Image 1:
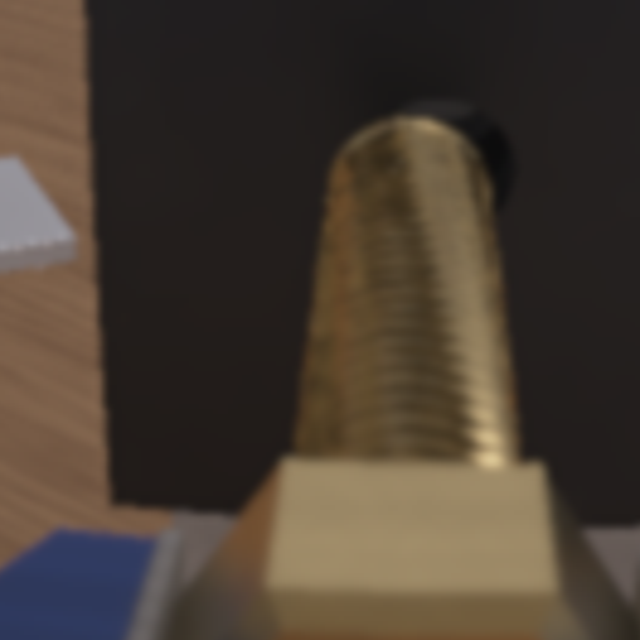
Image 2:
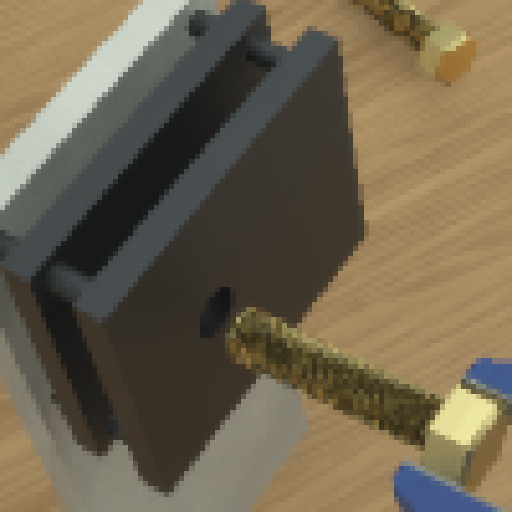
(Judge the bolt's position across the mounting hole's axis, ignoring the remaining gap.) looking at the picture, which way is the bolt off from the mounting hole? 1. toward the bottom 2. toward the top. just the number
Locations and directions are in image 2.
1
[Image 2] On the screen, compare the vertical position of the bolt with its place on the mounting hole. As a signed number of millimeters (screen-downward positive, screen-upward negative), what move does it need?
-1.0 mm
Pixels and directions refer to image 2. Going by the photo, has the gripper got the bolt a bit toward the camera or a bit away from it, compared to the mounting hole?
A bit toward the camera, 2.6 mm.
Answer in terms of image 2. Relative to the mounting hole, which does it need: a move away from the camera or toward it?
away
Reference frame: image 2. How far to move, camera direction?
2.6 mm away from the camera.
